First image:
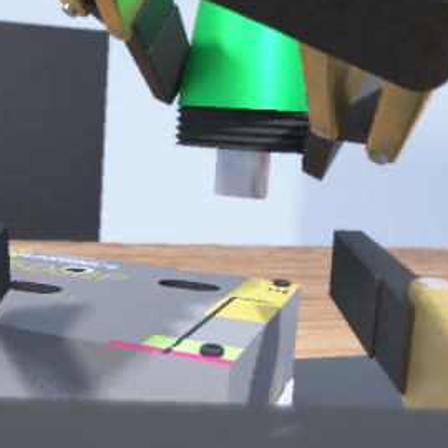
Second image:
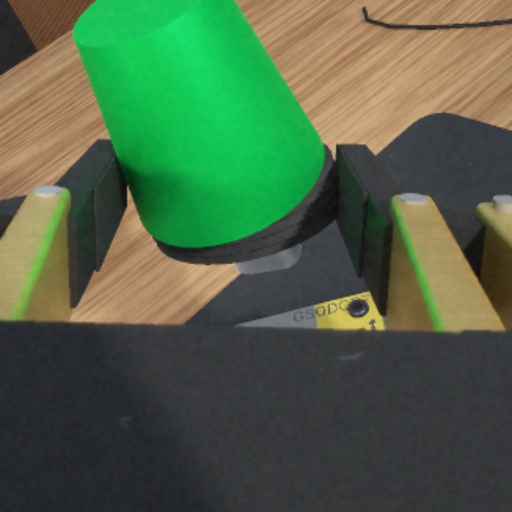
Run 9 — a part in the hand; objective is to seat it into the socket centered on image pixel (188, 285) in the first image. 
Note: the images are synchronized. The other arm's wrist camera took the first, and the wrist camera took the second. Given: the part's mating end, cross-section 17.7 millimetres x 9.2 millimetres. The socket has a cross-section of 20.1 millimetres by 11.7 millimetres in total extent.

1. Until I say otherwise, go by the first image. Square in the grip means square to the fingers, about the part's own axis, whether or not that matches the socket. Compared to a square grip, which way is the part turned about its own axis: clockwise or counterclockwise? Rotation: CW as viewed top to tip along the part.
clockwise

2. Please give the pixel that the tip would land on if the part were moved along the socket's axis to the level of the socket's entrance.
(233, 280)

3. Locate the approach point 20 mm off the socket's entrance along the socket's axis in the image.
(193, 222)

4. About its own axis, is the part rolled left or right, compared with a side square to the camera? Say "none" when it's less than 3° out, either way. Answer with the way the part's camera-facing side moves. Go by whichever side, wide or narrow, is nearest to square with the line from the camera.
left

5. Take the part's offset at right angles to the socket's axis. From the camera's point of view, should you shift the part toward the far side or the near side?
The near side

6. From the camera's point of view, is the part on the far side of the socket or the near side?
The far side

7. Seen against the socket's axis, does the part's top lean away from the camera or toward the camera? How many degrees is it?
toward, 1.1°

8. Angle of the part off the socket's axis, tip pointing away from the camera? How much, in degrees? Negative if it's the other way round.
1.1

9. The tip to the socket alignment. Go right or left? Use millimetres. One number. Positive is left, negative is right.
14.1

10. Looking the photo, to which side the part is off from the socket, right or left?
Right

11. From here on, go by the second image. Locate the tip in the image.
(268, 258)

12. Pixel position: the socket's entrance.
(268, 387)

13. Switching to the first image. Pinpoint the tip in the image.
(240, 196)

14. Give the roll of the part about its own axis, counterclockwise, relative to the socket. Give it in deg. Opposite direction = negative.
-7.8

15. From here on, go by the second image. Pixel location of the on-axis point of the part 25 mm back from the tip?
(232, 184)

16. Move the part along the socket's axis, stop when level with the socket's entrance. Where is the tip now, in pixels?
(303, 330)
